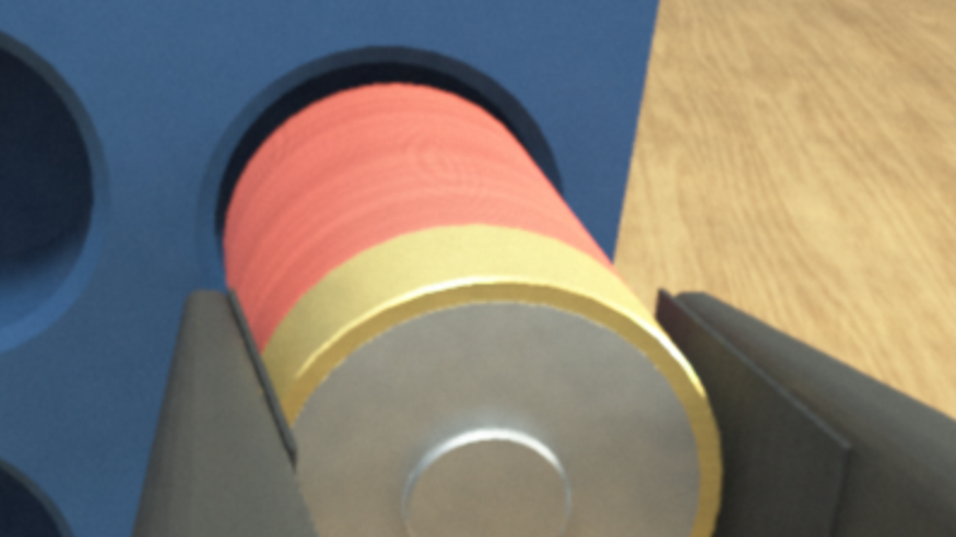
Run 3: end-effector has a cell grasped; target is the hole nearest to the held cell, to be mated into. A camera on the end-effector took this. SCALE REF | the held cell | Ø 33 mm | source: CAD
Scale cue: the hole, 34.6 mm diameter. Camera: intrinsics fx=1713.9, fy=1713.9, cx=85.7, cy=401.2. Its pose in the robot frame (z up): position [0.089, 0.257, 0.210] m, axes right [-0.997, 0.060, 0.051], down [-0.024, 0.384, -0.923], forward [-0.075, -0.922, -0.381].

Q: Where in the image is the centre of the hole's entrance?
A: [377, 229]
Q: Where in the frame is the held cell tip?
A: [384, 242]
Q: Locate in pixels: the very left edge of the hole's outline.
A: [217, 262]
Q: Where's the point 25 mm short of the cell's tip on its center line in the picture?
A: [416, 325]
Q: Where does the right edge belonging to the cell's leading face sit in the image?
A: [544, 206]
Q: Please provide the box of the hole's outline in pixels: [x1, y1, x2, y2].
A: [214, 65, 545, 381]
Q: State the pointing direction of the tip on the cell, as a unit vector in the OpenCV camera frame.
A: [0.04, -0.38, 0.92]
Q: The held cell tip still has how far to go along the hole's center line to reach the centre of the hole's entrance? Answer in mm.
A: 4.0 mm
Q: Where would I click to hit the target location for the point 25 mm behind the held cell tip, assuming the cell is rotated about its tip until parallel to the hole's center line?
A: [399, 322]
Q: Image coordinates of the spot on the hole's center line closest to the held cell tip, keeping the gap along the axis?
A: [379, 240]
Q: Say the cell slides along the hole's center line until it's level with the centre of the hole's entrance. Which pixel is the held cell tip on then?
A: [381, 231]
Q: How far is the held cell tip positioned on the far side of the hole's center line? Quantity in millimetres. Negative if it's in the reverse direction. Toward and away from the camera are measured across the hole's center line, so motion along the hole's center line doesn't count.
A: 0.4
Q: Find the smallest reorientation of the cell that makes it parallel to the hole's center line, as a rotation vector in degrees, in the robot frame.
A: [0, 0, -3]
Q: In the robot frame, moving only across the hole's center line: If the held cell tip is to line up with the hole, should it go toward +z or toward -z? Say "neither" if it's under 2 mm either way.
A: neither
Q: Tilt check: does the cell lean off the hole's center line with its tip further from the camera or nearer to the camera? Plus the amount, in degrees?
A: Nearer, 1°
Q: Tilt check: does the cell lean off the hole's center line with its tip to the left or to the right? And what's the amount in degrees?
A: Left, 3°
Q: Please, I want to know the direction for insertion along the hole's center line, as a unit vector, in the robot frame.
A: [-0.16, -0.99, 0.00]
